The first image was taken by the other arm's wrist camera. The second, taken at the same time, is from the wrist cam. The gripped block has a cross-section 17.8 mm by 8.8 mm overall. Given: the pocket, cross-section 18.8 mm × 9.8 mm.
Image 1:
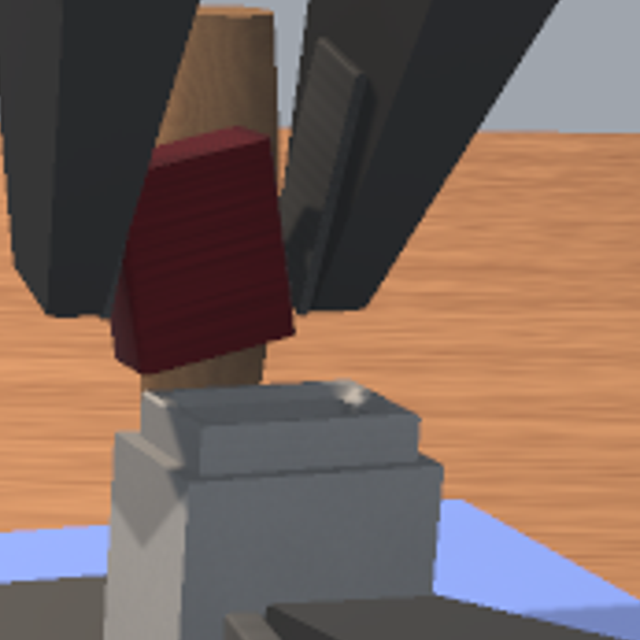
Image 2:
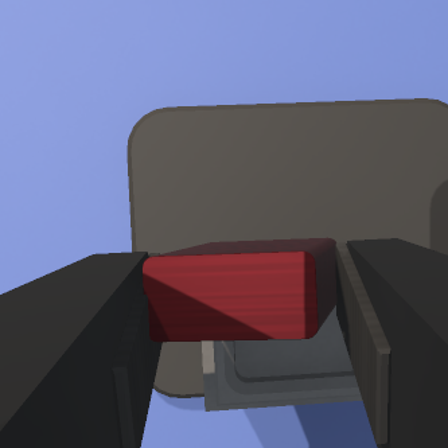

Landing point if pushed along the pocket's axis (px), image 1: (203, 379)
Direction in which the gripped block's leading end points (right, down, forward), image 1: [0.18, 0.92, 0.34]
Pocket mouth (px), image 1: (279, 402)
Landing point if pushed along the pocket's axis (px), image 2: (270, 270)
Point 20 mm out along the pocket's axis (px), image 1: (294, 208)
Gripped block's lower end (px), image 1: (205, 346)
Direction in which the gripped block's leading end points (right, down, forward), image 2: [0.12, -0.03, 0.99]

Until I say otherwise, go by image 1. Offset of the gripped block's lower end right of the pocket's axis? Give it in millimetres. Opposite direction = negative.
-8

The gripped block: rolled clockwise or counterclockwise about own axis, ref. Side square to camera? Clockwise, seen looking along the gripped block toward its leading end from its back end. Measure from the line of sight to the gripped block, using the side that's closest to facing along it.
Counterclockwise

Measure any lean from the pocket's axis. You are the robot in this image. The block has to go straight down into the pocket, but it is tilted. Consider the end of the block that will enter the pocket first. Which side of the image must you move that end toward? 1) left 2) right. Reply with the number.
1

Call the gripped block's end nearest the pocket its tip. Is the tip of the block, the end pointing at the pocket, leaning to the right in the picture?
Yes
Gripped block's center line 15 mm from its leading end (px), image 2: (243, 288)
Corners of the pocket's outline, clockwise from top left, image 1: (176, 395), (340, 385), (385, 409), (215, 419)
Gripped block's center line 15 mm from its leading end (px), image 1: (185, 209)
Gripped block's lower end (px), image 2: (271, 273)
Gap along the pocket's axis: 4 mm

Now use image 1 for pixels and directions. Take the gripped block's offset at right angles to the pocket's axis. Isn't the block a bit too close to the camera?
No

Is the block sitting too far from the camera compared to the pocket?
Yes

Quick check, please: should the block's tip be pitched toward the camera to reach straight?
Yes
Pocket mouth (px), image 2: (303, 345)

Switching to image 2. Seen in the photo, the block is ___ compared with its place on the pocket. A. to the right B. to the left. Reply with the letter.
B

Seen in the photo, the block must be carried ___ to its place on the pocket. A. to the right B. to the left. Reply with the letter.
A
